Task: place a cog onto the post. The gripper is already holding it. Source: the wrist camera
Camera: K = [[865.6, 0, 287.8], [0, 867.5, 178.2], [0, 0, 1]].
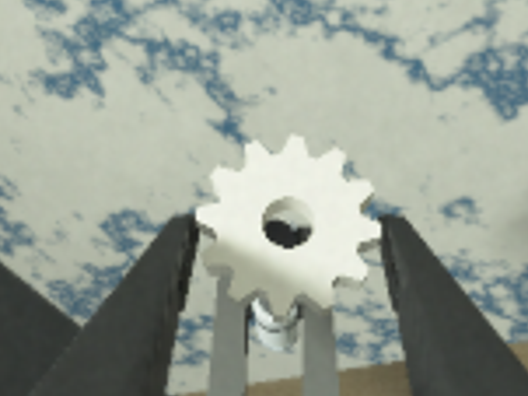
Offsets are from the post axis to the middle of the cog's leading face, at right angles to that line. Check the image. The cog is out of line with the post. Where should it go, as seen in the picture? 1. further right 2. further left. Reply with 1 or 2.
2
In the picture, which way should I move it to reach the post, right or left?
left
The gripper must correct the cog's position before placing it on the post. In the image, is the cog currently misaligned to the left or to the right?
To the right
